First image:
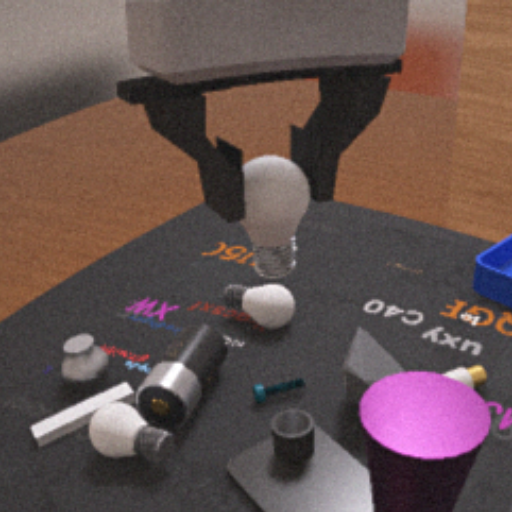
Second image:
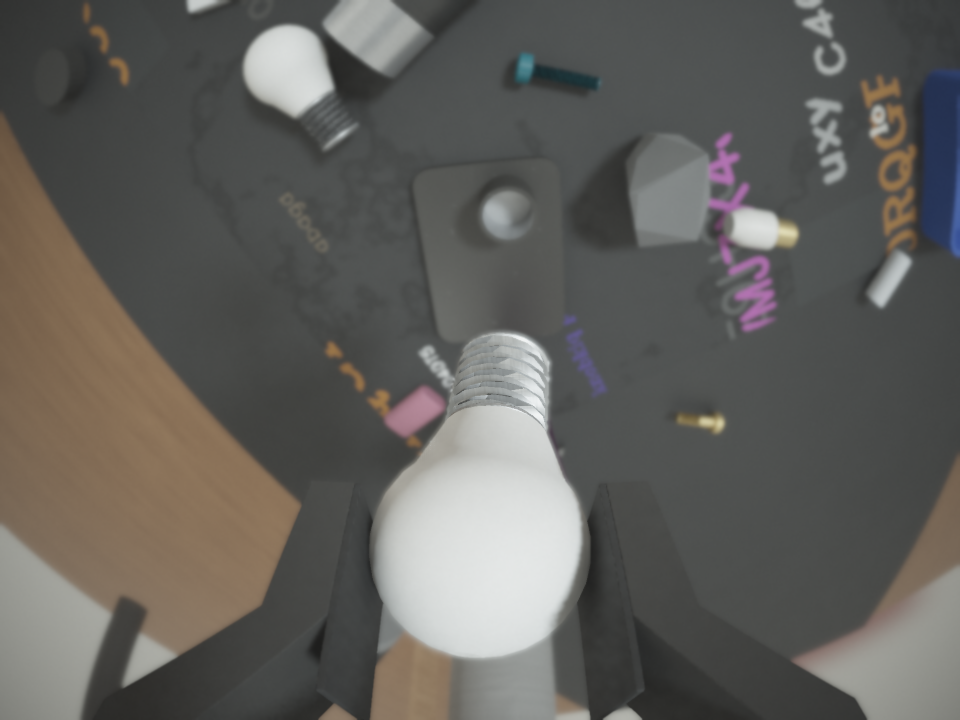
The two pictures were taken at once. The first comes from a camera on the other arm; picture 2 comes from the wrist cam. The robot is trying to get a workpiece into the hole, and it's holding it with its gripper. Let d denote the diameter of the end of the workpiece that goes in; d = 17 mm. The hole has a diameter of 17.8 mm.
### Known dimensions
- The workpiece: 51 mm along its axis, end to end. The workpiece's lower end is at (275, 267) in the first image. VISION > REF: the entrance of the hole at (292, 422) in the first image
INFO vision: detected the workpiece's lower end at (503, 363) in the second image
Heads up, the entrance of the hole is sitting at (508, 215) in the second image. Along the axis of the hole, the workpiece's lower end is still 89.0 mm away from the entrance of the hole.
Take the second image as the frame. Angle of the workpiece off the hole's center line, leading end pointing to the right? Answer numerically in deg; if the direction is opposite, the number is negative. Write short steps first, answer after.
Leading end at (503, 363)
50 mm back along its center line: (466, 649)
If it were straight, that would be at (511, 632)
The difference has a component of 50.9 px to the left
At about 8.59 px/mm, that's 50.9 / 8.59 = 5.9 mm
Its back end leans asin(5.9 / 50) = 7° that way, so its leading end points to the right
Answer: 7
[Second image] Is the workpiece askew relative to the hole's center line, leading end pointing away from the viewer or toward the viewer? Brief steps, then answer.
If it were straight, the workpiece would be seen about 36° from end-on
It's seen about 46° from end-on
Its back end leans 46 - 36 = 10° away from the viewer, so its leading end points toward the viewer
Answer: Toward
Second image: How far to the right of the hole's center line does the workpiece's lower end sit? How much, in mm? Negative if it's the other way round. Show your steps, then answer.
Leading end at (503, 363), hole at (508, 215)
Gap along the axis ≈ 89.0 mm
Pushed straight in, it lands at (497, 215)
Its miss has a component of 10.7 px to the left
Scale that way ≈ 2.86 px/mm
Offset = 10.7 / 2.86 = 3.7 mm
Answer: -3.7
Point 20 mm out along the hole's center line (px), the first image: (290, 392)
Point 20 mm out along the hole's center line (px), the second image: (510, 234)
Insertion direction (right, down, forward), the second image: [0.02, -0.57, 0.82]
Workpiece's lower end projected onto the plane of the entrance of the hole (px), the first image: (285, 425)
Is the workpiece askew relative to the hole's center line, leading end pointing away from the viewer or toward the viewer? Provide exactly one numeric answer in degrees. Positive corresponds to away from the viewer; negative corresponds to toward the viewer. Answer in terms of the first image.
12
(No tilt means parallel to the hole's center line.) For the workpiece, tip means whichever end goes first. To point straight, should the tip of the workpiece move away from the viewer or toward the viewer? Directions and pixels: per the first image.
toward
